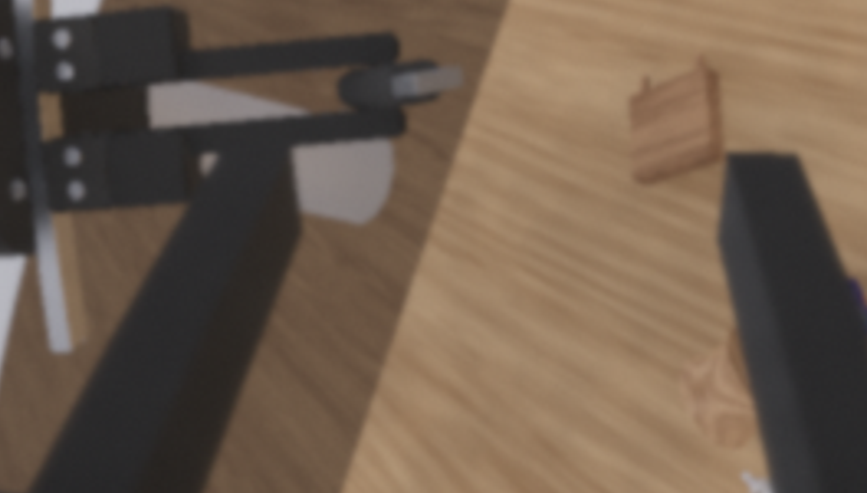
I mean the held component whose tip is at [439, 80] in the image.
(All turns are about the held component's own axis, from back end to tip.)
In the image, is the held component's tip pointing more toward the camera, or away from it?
toward

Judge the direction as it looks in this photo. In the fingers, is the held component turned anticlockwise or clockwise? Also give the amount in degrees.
anticlockwise, 4.7°
